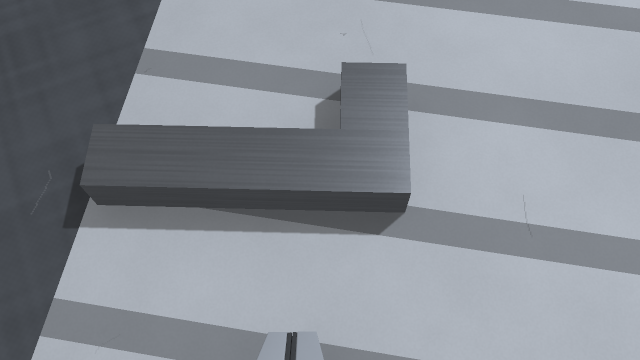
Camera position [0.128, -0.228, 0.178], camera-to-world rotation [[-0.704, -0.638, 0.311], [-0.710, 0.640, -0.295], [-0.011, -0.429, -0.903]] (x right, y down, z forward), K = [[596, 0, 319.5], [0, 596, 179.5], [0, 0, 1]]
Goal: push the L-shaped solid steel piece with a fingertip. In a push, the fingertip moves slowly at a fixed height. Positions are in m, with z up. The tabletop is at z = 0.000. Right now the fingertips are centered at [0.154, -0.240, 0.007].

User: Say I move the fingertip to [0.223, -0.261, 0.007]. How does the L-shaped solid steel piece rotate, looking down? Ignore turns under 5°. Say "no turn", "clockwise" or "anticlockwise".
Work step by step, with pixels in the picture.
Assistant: The push goes from [293, 358] to [192, 154].
In the picture, it goes mostly up.
The center of mass is at [276, 155].
The push's line passes left of the center of mass.
Pushing up, left of the center of mass, turns it clockwise.
Answer: clockwise
